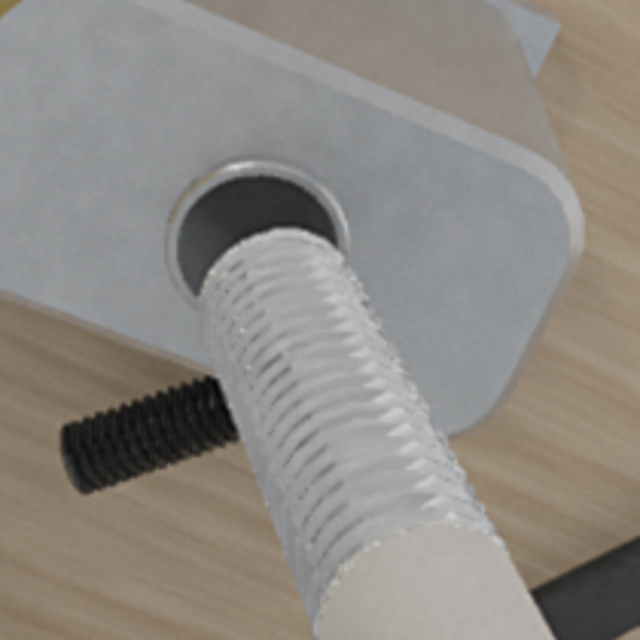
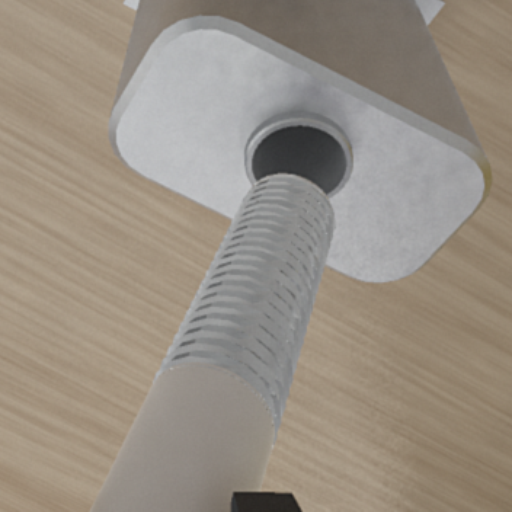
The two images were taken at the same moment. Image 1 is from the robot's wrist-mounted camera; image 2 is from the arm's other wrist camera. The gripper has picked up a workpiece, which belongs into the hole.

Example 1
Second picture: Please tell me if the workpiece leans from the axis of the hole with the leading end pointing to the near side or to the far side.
far side

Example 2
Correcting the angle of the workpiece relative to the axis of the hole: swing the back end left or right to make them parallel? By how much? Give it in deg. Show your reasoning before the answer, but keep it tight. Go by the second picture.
Leading end at (288, 213)
50 mm back along its center line: (210, 415)
If it were straight, that would be at (310, 473)
The difference has a component of 93.2 px left
At about 8.49 px/mm, that's 93.2 / 8.49 = 11.0 mm
Its back end leans asin(11.0 / 50) = 13° that way, so its leading end points right
So: right, 13 deg

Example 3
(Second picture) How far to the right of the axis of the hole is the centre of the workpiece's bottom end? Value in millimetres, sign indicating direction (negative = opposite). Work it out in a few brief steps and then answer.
Leading end at (288, 213), hole at (298, 164)
Gap along the axis ≈ 14.4 mm
Pushed straight in, it lands at (284, 165)
Its miss has a component of 13.8 px left
Scale that way ≈ 5.54 px/mm
Offset = 13.8 / 5.54 = 2.5 mm
So: -2.5

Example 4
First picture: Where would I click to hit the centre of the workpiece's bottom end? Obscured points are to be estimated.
(275, 297)

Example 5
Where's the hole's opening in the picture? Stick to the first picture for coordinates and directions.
(258, 249)

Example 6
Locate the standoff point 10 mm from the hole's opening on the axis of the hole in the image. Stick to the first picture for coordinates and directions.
(253, 285)

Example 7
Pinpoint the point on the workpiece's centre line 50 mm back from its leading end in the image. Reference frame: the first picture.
(416, 604)

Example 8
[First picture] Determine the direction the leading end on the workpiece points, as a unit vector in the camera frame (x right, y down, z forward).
[-0.39, -0.37, 0.84]

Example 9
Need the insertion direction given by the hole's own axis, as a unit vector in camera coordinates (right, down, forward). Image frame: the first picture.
[-0.16, -0.27, 0.95]

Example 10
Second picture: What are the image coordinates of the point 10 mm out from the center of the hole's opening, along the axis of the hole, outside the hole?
(302, 197)

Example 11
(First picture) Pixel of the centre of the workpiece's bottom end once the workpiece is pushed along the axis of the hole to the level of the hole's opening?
(281, 245)

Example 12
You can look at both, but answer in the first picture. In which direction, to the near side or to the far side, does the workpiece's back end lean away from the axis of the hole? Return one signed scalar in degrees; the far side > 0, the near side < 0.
5

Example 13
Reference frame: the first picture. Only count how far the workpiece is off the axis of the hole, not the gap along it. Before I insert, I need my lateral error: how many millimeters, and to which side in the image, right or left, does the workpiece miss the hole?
2.4 mm, right

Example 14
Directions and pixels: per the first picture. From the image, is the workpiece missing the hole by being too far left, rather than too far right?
No
